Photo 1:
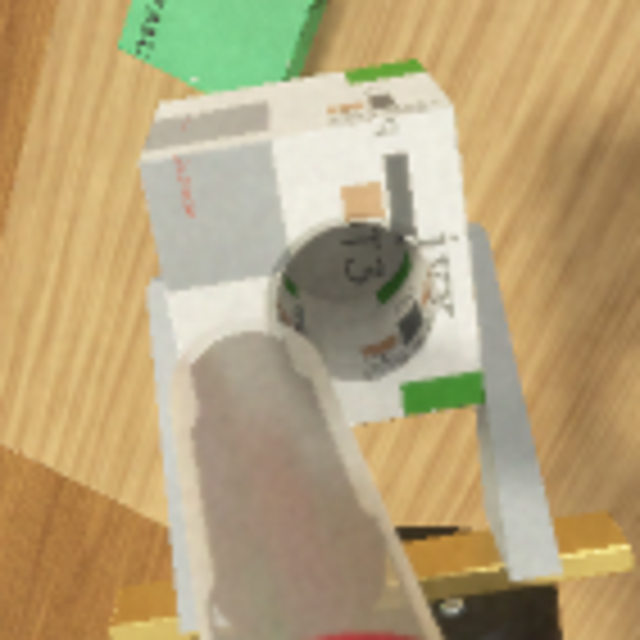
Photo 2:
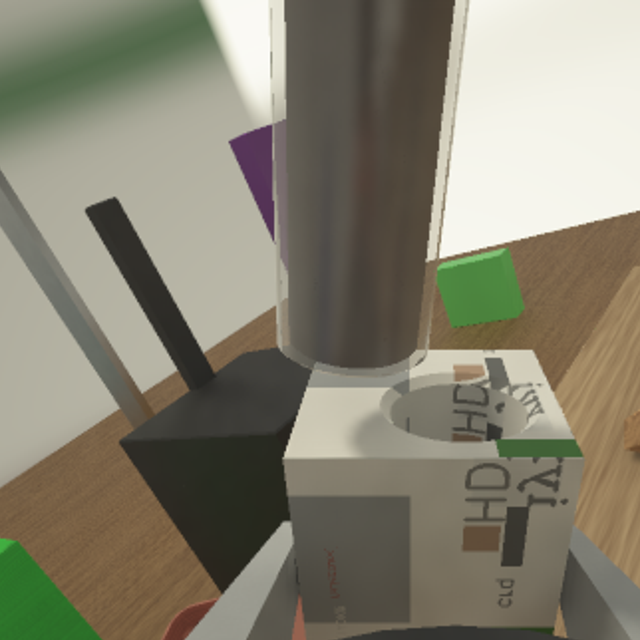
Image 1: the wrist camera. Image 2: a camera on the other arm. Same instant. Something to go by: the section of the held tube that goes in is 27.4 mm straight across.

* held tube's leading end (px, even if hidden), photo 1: (249, 394)
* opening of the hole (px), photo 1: (357, 307)
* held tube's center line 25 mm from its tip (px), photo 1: (264, 450)
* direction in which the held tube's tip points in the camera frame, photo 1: [-0.13, -0.47, 0.87]
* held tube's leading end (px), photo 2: (353, 349)
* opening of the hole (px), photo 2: (459, 403)
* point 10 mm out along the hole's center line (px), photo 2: (461, 358)
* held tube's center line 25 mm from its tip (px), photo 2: (360, 203)
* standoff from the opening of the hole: 14.7 mm
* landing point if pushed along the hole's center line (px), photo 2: (356, 419)
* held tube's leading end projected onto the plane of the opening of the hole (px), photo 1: (249, 366)
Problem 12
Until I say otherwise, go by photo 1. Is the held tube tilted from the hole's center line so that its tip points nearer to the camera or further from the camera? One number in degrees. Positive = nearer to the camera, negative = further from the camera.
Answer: +1
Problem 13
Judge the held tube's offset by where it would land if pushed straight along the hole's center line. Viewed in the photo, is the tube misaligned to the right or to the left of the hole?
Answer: Left
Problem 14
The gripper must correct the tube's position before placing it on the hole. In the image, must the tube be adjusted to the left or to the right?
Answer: To the right
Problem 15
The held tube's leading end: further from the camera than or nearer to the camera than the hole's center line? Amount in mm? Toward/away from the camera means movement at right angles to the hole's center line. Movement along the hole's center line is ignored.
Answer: 8.7 mm further
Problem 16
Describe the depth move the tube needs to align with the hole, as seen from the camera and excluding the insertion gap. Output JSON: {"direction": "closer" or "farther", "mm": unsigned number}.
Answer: {"direction": "closer", "mm": 8.7}
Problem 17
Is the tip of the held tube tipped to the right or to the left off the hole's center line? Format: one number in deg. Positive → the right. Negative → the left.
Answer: -6
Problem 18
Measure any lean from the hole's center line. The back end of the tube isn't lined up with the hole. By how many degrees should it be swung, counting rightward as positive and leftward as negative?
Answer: -6°
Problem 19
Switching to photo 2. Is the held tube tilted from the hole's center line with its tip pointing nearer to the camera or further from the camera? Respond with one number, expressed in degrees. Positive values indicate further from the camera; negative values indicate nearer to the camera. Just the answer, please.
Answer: +1
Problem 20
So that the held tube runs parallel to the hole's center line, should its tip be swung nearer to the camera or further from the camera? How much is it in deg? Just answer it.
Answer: 1° nearer
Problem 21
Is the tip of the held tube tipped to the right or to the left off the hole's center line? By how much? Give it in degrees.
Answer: 5° left
